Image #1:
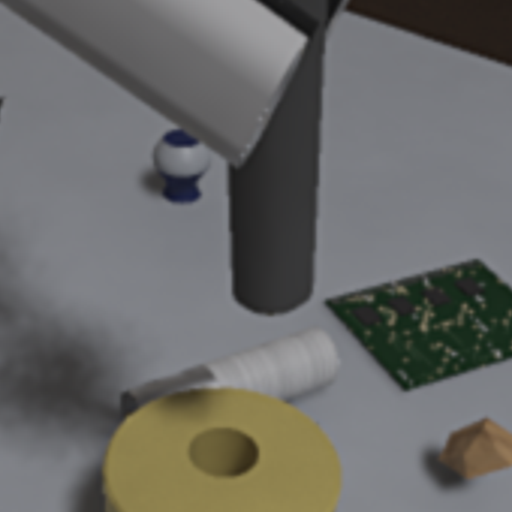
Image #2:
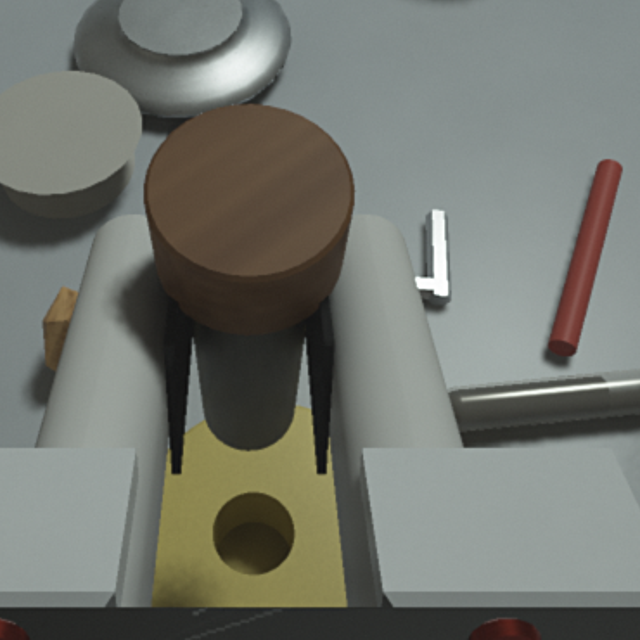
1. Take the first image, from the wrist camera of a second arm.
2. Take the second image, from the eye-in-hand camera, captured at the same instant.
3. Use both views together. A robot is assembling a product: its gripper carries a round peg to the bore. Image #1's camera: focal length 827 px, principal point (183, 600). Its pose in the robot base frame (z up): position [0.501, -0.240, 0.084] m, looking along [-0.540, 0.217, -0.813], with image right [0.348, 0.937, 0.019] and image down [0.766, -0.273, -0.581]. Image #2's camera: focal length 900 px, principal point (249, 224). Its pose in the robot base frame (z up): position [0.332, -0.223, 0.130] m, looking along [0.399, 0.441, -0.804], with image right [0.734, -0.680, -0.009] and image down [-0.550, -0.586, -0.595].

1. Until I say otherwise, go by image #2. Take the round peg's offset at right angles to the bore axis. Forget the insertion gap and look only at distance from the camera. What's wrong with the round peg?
Too far from the camera.
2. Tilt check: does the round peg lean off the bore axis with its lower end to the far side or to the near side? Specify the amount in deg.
Far side, 6°
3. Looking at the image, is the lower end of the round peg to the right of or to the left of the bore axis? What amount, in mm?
0 mm
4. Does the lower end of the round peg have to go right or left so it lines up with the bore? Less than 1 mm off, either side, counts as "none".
none
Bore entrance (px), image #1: (223, 452)
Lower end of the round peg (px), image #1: (272, 296)
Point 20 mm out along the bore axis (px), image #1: (229, 385)
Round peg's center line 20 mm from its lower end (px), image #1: (272, 193)
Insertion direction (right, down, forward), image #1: [-0.02, 0.58, 0.81]
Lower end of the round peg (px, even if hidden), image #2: (249, 408)
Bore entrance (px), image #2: (253, 532)
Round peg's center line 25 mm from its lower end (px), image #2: (249, 352)
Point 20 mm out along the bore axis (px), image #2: (253, 498)
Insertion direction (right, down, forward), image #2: [0.01, 0.59, 0.80]
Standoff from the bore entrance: 44 mm
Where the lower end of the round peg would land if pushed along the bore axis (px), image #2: (250, 498)
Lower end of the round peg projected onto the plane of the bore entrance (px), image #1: (252, 459)
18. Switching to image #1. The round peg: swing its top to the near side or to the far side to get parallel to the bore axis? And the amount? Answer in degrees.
Near side, 1°
